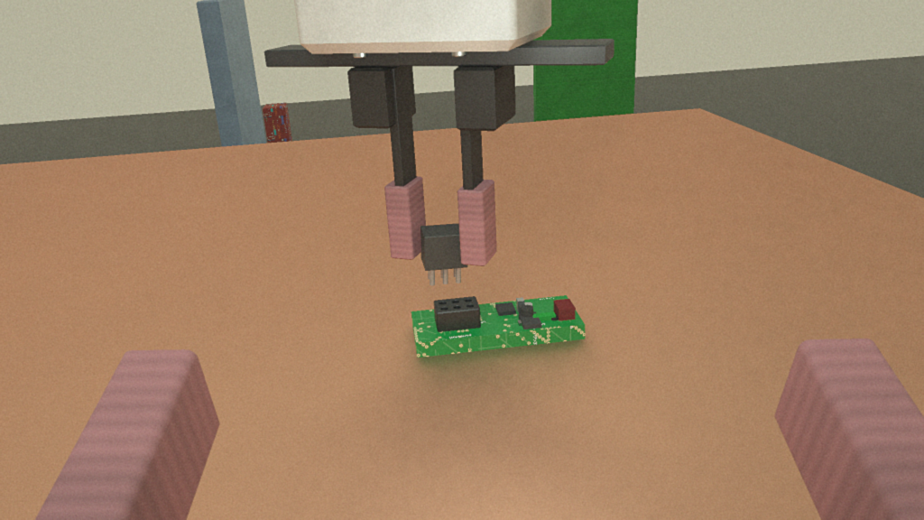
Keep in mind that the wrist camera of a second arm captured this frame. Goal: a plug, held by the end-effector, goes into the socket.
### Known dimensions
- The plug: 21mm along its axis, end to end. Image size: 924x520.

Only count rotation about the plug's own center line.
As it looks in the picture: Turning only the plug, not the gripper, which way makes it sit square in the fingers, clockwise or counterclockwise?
clockwise
